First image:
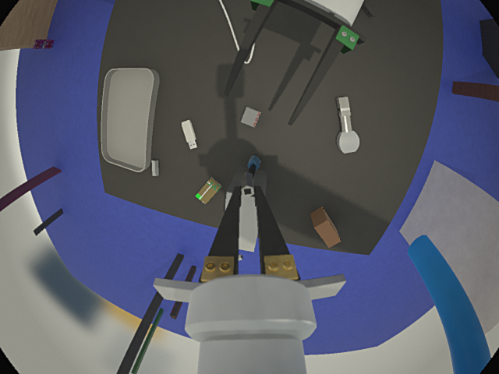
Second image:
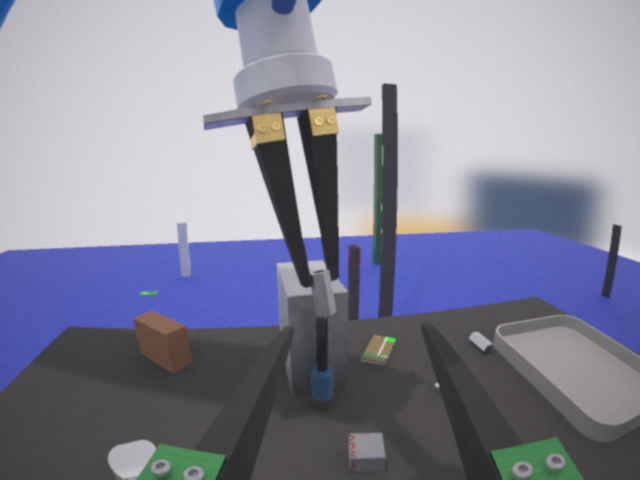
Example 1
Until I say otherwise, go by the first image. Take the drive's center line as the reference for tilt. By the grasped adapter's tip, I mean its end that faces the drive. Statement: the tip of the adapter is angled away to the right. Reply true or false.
false

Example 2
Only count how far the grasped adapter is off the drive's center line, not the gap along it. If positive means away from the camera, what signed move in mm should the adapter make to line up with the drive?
+2.2 mm

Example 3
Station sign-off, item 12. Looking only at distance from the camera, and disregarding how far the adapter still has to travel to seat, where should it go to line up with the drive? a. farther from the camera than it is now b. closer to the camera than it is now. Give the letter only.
a

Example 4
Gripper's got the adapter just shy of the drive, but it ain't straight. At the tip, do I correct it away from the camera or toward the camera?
Away

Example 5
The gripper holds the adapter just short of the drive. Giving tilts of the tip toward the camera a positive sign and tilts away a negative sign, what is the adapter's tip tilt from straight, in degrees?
+3.9°

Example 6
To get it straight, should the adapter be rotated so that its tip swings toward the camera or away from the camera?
Away from the camera

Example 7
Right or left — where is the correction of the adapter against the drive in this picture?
Right
